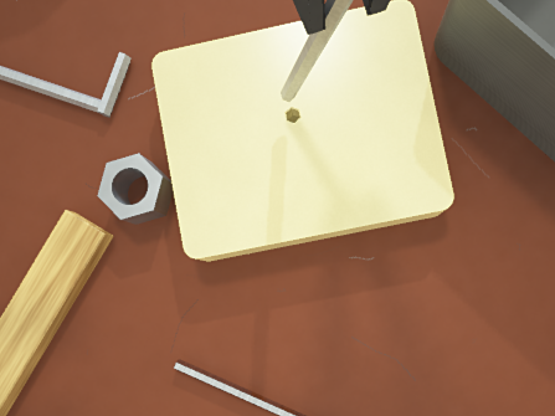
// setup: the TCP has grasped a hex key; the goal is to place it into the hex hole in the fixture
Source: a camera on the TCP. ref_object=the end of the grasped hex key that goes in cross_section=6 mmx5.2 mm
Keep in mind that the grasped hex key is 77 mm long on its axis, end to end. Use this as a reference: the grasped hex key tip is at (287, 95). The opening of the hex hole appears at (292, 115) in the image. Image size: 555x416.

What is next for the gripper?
Tilt the hex key's top 19° left and 8° away from the camera, pivoting on its tip. Turn it 5° clockwise, as seen from its top. Shift the hex key 4.5 mm toward the camera. Then guide it straight in.
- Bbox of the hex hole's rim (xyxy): [285, 108, 299, 122]
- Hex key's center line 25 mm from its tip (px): (304, 64)
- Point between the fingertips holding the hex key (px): (343, 13)
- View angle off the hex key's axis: 27°
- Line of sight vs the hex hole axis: 24°
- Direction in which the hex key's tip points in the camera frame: [-0.30, 0.00, 0.95]
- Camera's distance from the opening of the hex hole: 18.3 cm
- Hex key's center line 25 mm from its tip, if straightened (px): (278, 59)
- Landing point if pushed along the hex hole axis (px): (289, 105)
